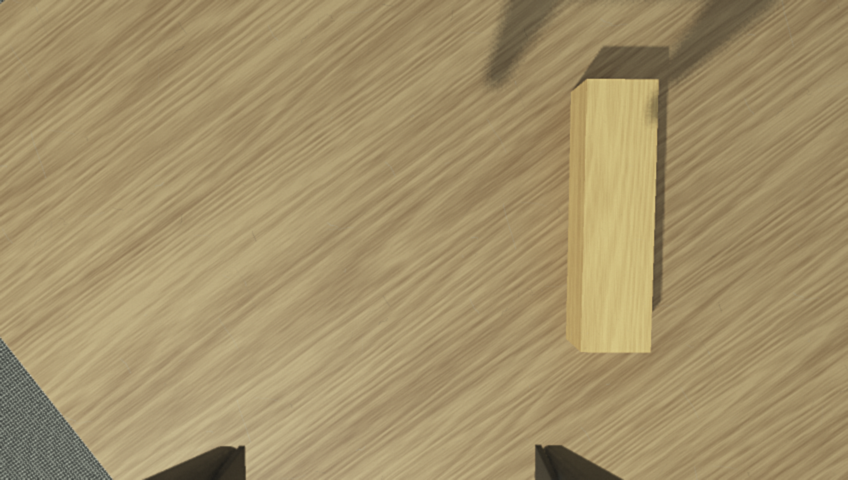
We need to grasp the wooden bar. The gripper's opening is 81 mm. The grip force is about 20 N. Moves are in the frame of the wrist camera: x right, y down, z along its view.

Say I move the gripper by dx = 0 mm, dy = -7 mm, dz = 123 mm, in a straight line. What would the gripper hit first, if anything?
Nothing
